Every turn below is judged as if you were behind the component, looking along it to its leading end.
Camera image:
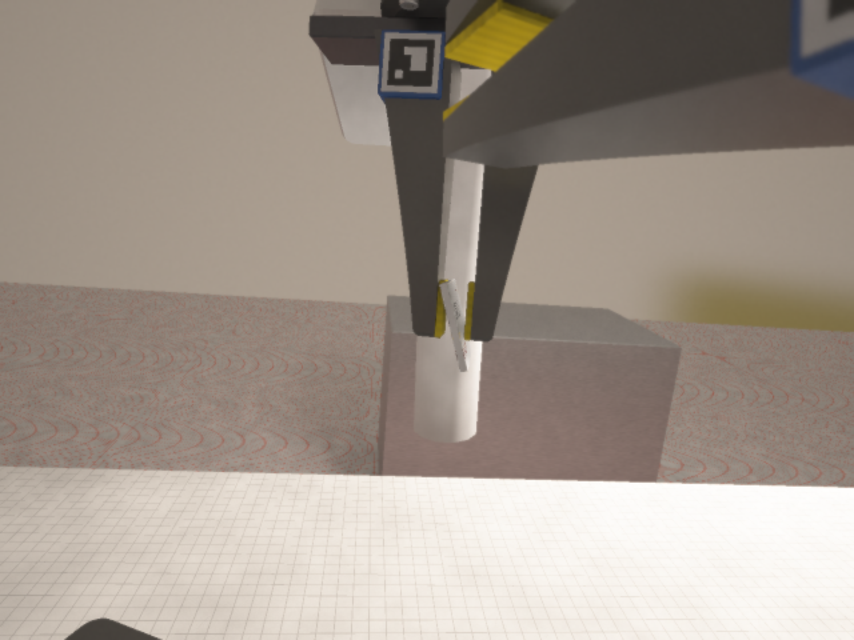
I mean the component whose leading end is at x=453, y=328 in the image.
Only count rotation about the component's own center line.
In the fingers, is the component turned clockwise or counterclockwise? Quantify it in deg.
Clockwise, 17°
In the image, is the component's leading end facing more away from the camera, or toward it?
Toward
